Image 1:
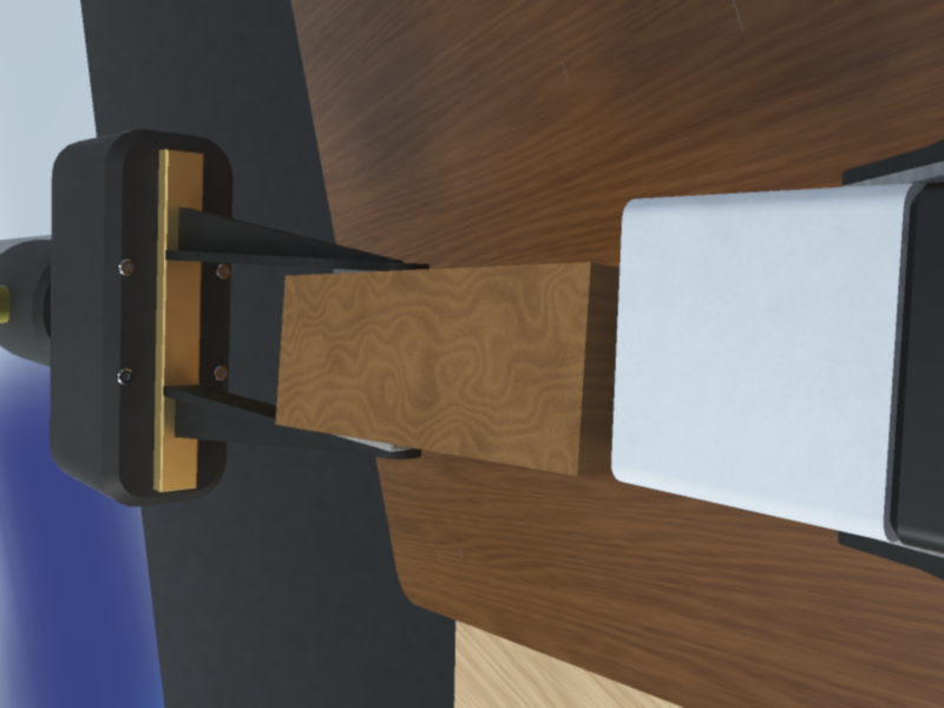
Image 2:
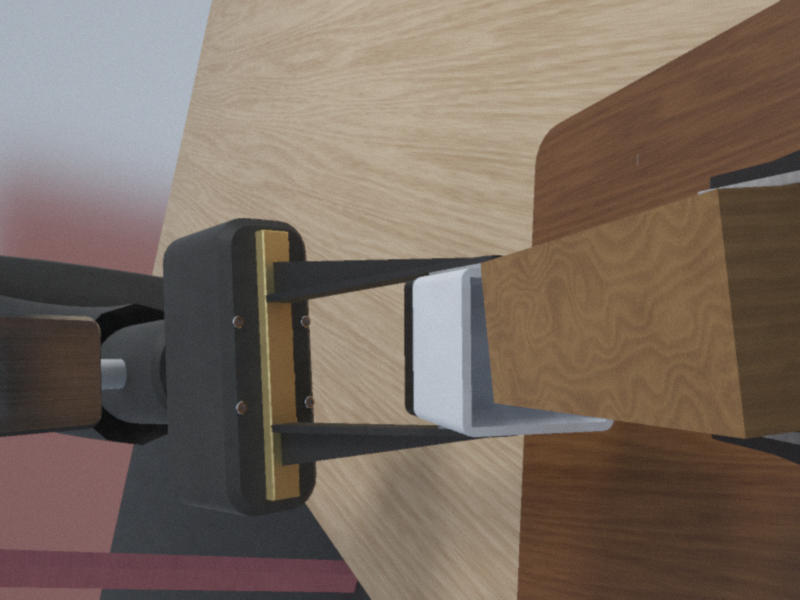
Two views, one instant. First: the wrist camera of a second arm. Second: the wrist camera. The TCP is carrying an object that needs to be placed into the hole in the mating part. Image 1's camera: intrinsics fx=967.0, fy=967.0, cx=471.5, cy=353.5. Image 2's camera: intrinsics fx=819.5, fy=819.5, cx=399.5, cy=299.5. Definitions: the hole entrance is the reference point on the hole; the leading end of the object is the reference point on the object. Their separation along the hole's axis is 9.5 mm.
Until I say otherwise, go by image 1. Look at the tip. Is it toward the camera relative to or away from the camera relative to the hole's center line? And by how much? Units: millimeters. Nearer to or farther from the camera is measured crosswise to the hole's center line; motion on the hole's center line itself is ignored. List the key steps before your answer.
Image 1: tip at [649, 373], hole at [702, 340]
Image 2: tip at [551, 326], hole at [539, 350]
Let g be the gap along the axis, d the offset away from image 1's camera, and s the offset downward in image 1
s ≈ 6.5 mm
In image 1 it looks 8.3 mm out along the axis: 0.82 g - 0.58 d + 0.01 s = 8.3
In image 2 it looks 2.5 mm out along the axis: 0.43 g + 0.89 d - 0.15 s = 2.5
Solving: g = 9.5 mm, d = -0.7 mm
Answer: toward, 0.7 mm
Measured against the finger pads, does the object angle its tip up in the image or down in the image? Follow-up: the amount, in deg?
up, 3°
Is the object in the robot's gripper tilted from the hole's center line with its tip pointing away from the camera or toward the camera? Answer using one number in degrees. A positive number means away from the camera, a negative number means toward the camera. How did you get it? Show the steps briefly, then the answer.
Tip at [649, 373]
50 mm back along its center line: [457, 361]
If it were straight, that would be at [460, 351]
The difference has a component of 2.5 px toward the camera
At about 3.59 px/mm, that's 2.5 / 3.59 = 0.7 mm
Its rear end leans asin(0.7 / 50) = 1° that way, so its tip points away from the camera
Answer: 1
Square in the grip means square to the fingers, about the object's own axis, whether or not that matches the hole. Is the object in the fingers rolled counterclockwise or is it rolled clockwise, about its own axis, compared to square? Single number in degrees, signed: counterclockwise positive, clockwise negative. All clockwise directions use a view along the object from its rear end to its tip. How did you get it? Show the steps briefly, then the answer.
Across its tip, its midline runs from [643, 473] to [655, 273]
Square in the fingers, that would run from [648, 472] to [650, 273]
So it's rolled about 5° counterclockwise
Answer: 5
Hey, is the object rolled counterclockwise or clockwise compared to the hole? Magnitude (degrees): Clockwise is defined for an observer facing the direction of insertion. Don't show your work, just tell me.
counterclockwise, 5°
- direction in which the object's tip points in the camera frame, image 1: [0.67, 0.04, -0.74]
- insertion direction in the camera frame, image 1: [0.66, 0.08, -0.75]
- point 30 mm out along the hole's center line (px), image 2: [597, 355]
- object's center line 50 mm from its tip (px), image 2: [664, 317]
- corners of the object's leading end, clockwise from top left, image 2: [480, 263], [605, 254], [619, 387], [494, 403]
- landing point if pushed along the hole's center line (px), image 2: [534, 326]
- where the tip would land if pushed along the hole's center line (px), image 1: [695, 378]
